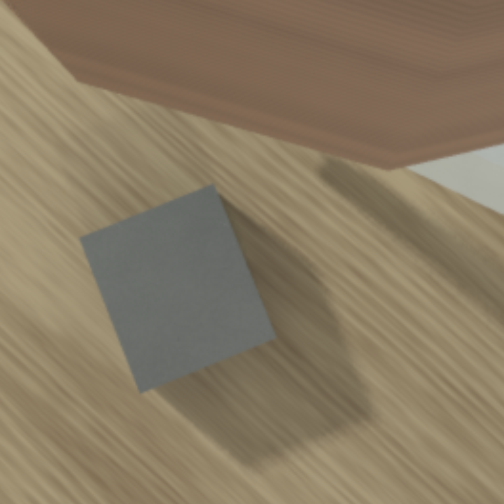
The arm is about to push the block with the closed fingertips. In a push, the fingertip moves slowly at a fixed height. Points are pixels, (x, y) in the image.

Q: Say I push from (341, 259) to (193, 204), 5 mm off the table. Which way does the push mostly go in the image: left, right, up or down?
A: left

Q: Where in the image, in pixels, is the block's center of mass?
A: (179, 286)

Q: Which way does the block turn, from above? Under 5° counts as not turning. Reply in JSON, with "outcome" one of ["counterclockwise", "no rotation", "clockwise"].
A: {"outcome": "counterclockwise"}
